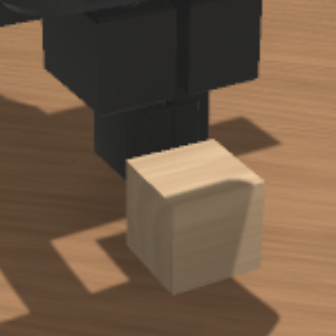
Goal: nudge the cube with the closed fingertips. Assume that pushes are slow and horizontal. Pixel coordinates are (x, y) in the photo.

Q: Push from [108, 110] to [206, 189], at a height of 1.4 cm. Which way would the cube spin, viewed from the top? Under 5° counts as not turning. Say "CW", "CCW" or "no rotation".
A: CW

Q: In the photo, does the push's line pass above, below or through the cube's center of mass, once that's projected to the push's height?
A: Above it

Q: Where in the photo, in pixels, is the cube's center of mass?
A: [193, 214]

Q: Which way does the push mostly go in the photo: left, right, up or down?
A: right
